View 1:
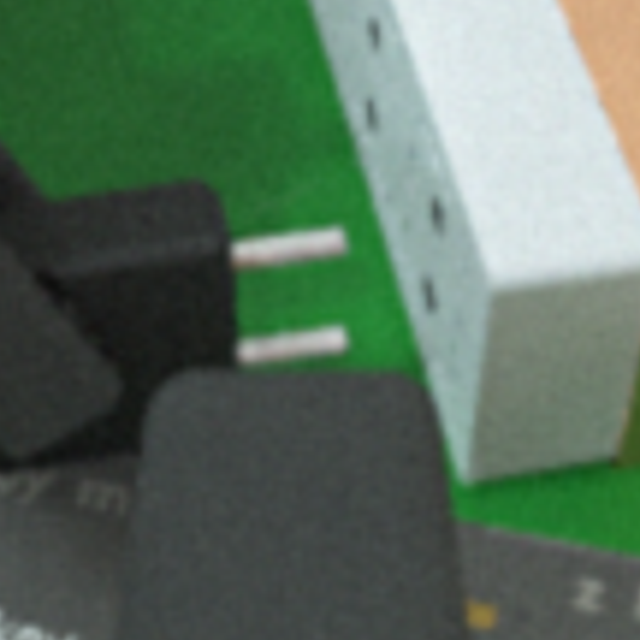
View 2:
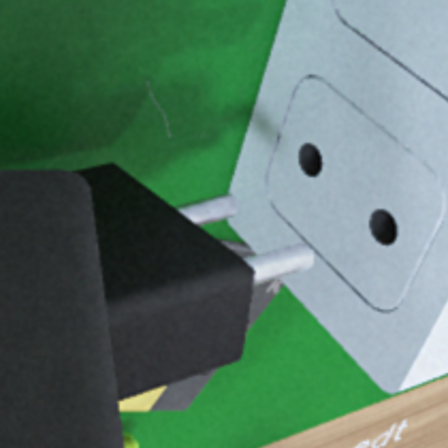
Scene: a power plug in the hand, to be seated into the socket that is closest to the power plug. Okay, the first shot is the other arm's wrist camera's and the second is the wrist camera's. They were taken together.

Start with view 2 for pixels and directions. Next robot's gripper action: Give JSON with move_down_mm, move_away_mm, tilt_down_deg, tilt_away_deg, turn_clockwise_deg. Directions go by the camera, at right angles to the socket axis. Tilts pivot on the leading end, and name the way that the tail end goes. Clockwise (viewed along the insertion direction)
{"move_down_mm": -2.4, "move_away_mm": -3.3, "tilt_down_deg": 0, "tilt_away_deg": 1, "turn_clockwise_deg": 12}

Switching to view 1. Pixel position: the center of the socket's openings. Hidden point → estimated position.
[433, 255]

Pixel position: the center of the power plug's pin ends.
[344, 292]

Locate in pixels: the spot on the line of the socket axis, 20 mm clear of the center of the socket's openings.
[305, 275]

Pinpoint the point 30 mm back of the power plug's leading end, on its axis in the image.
[147, 321]

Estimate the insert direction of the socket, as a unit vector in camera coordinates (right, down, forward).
[0.98, -0.17, 0.12]

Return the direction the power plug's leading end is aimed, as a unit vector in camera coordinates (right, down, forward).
[0.98, -0.16, 0.12]

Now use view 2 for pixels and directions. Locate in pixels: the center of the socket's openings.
[345, 192]

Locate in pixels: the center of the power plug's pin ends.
[267, 228]

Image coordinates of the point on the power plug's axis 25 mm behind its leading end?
[141, 263]

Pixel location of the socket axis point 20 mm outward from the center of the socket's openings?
[250, 218]

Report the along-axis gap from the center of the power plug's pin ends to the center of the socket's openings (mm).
15 mm

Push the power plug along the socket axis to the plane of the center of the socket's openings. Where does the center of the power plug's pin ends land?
[336, 209]

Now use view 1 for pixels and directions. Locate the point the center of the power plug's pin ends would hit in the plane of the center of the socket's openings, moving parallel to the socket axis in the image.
[439, 277]
